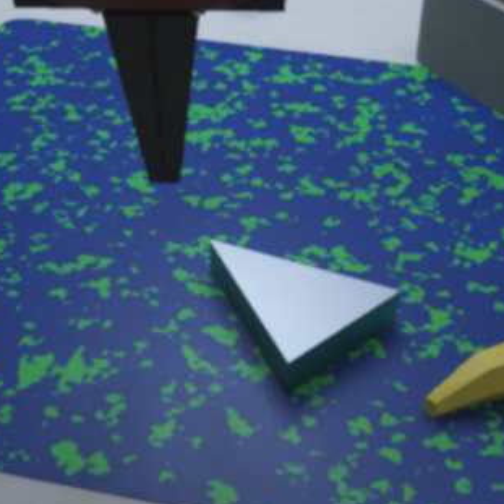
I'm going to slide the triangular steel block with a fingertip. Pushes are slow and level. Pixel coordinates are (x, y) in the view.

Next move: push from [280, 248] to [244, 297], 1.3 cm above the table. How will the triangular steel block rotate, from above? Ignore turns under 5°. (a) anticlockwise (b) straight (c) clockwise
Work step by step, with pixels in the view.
In the view, it goes mostly down.
The center of mass is at [296, 311]. Projected to the push's height, it's at [297, 305].
The push's line passes left of the center of mass.
Pushing down, left of the center of mass, turns it counterclockwise.
Answer: a
